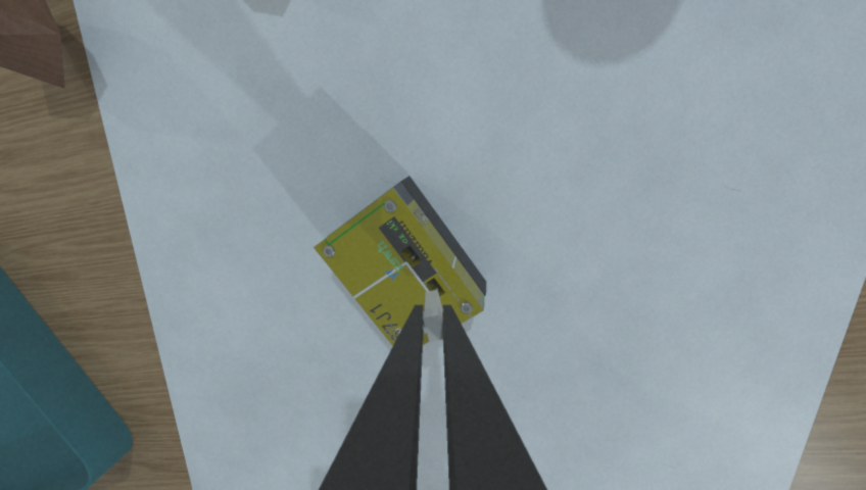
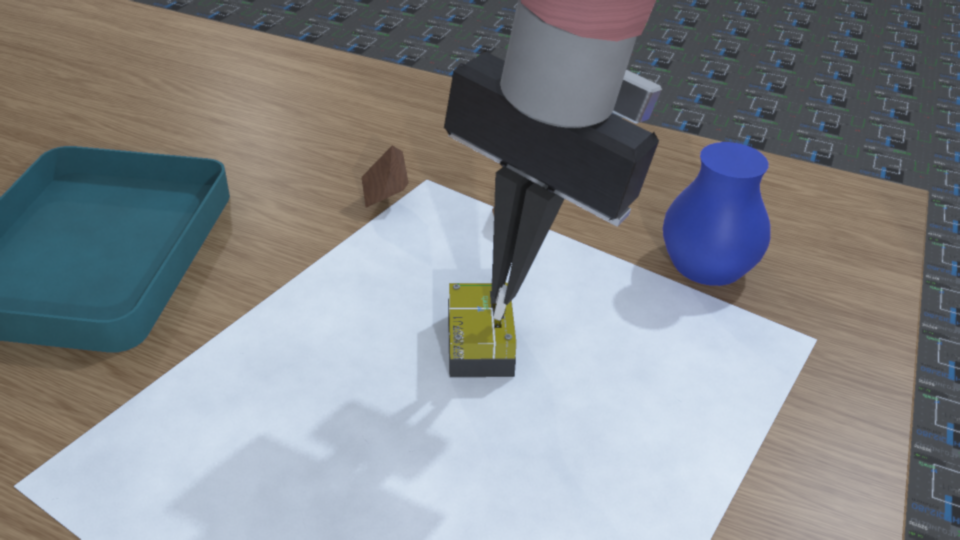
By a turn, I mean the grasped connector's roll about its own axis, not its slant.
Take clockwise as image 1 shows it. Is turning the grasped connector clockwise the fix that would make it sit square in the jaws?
yes

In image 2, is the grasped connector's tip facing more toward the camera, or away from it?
away

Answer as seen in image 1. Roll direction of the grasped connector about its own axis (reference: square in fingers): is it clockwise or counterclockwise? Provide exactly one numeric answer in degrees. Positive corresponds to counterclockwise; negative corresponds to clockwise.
+14

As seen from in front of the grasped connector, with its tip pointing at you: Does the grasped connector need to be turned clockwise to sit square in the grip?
no

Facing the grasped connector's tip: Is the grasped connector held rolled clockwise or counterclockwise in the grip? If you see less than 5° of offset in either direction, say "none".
clockwise
